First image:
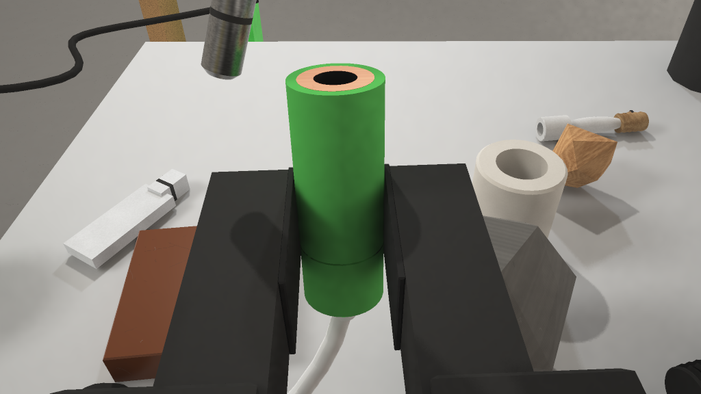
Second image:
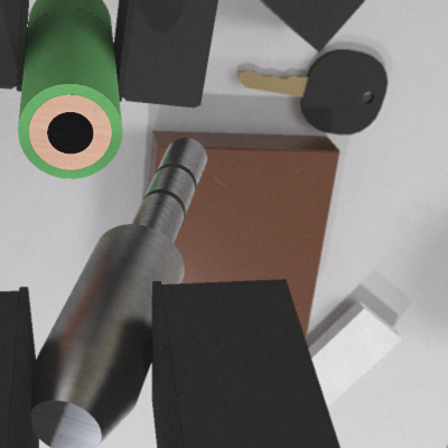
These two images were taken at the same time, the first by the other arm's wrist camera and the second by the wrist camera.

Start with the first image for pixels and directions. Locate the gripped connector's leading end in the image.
(220, 74)
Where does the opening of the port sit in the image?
(335, 78)
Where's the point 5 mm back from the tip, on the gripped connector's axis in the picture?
(226, 43)
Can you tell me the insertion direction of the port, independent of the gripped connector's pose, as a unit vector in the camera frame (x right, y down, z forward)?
[0.02, 0.86, 0.51]
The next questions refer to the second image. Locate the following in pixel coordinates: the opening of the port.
(70, 133)
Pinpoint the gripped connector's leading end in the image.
(187, 153)
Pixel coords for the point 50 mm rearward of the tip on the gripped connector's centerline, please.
(93, 365)
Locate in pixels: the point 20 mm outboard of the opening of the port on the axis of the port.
(70, 202)
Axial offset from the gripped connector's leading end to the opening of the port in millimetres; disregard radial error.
0.8 mm
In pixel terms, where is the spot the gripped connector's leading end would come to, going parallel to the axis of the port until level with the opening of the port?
(187, 151)
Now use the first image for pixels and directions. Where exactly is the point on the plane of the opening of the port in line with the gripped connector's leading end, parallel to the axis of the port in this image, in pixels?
(221, 79)
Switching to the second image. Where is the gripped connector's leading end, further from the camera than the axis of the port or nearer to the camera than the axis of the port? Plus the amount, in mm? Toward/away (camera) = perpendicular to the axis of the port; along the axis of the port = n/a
Further, 5.5 mm
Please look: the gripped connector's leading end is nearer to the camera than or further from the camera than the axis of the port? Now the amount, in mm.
Further, 5.5 mm
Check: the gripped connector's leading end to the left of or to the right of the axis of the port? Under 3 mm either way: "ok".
Right
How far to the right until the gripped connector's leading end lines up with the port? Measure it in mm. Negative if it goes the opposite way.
-17.4
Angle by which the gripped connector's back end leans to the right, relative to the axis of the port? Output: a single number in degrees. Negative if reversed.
-18
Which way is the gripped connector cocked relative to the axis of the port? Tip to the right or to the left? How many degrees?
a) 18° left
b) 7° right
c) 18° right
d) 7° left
c
